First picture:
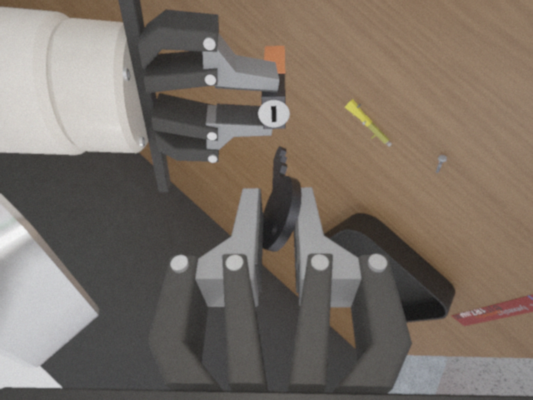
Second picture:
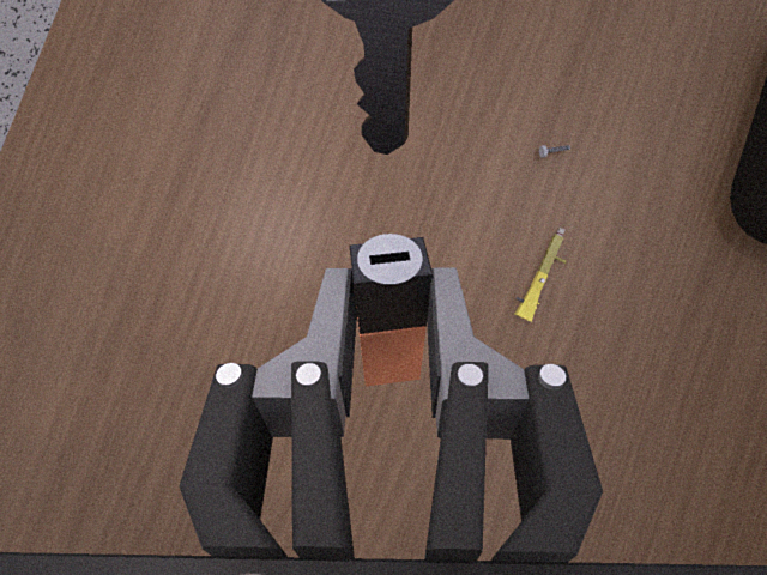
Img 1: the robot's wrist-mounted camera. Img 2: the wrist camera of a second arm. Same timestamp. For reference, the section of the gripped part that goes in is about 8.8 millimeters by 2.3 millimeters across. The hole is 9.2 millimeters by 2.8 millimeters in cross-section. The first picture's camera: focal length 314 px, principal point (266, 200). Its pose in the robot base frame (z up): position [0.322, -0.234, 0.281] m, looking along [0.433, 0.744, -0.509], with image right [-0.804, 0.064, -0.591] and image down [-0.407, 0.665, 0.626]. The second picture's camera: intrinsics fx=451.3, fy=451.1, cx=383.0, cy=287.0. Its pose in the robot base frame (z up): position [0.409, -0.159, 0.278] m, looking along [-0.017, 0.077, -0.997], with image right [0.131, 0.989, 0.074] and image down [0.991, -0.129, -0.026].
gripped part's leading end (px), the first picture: (280, 149)
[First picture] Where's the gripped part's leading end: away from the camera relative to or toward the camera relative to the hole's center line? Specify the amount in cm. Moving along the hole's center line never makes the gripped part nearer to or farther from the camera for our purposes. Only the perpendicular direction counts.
toward, 0.1 cm
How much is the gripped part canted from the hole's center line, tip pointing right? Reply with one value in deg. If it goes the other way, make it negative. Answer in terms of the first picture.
1
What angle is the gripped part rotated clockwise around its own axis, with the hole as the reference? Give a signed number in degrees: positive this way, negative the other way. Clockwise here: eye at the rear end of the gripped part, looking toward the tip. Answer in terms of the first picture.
27
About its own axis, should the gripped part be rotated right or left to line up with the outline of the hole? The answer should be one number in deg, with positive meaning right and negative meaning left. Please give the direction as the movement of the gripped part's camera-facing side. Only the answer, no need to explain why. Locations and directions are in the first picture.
-27
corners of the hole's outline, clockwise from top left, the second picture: (369, 255), (408, 251), (410, 260), (370, 265)
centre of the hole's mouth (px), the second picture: (389, 258)
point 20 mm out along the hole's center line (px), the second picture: (389, 191)
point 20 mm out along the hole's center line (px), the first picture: (273, 139)
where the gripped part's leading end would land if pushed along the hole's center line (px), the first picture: (280, 112)
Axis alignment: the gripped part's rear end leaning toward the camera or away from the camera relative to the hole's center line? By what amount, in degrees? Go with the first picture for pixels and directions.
0 degrees
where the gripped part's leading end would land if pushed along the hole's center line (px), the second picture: (384, 248)
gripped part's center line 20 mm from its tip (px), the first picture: (279, 183)
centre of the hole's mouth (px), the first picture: (273, 114)
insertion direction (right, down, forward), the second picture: [0.01, 0.58, 0.81]
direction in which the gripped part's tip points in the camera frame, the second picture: [0.01, 0.58, 0.82]
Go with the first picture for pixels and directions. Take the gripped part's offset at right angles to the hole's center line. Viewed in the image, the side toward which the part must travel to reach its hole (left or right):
Left
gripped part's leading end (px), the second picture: (382, 149)
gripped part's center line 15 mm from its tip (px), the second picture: (381, 69)
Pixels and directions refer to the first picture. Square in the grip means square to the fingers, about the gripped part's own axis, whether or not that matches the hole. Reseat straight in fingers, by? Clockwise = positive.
-27°
